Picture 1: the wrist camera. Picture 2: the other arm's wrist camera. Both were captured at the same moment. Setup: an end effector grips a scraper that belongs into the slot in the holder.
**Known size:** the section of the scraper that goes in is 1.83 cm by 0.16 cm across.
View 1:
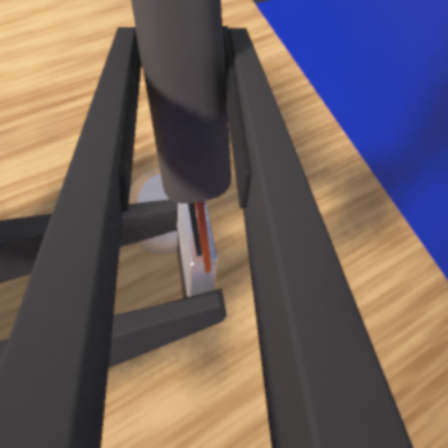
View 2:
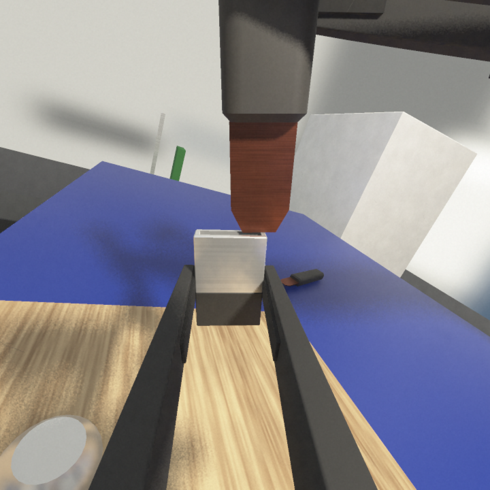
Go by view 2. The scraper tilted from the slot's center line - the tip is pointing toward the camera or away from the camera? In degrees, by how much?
Away, 6 deg
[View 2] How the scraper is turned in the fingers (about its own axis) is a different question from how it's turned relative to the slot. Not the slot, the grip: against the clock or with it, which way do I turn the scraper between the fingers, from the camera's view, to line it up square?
with
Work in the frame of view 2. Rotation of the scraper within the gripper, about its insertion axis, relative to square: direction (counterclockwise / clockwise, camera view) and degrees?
counterclockwise, 5°
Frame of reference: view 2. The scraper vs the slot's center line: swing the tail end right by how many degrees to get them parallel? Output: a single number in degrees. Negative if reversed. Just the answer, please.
2
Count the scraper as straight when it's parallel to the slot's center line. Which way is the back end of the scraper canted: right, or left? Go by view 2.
It's canted left.
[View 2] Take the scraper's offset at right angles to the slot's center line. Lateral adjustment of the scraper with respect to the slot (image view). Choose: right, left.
Left
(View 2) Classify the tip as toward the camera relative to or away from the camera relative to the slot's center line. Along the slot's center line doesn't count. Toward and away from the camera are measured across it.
Away
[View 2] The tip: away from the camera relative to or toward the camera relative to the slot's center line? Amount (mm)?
Away, 1.2 mm
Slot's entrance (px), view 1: (196, 218)
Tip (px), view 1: (204, 251)
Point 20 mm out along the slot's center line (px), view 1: (199, 171)
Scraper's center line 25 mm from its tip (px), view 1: (197, 187)
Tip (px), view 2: (259, 231)
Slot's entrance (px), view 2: (230, 233)
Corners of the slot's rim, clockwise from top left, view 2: (200, 230), (260, 231), (261, 235), (199, 234)
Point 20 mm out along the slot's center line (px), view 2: (232, 169)
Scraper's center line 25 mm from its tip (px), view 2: (262, 152)
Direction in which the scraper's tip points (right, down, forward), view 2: [0.00, 0.87, 0.48]
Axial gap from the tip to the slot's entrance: 0.4 mm
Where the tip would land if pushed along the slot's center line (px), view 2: (258, 233)
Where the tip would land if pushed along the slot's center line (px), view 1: (204, 252)
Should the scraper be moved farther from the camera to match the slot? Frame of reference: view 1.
Yes
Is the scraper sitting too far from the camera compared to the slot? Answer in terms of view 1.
No
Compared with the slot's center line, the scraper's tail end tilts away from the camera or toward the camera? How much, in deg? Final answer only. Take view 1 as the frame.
Away, 1 deg
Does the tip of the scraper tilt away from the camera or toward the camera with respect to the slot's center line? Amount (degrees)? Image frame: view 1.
Toward, 1 deg
